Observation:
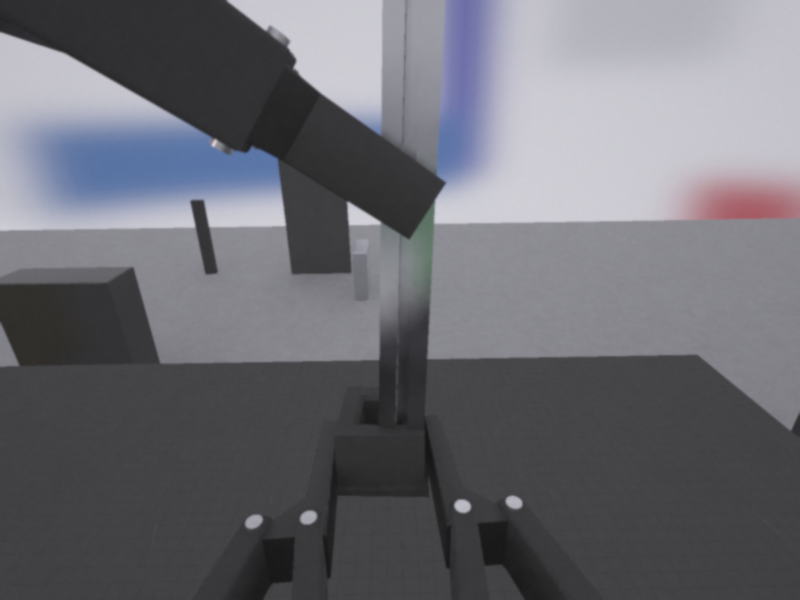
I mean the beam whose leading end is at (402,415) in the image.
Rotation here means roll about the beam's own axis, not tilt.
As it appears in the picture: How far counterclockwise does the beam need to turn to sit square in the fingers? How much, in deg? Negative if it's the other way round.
14
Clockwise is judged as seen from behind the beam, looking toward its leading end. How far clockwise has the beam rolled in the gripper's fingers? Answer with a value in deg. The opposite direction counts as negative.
14
